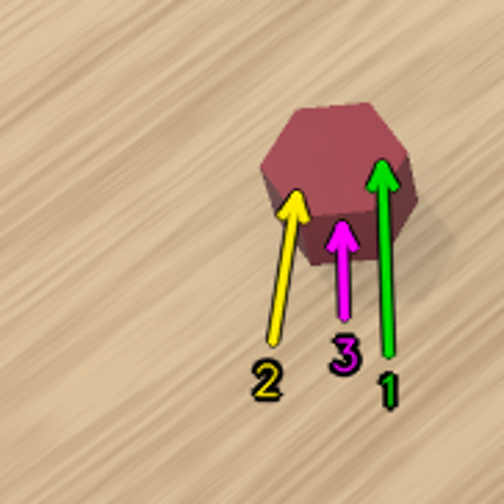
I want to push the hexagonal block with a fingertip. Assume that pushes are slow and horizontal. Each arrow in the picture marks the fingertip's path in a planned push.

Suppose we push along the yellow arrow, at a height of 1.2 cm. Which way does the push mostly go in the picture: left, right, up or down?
up

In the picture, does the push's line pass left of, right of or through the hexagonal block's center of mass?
Left of it

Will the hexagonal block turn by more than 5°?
Yes.
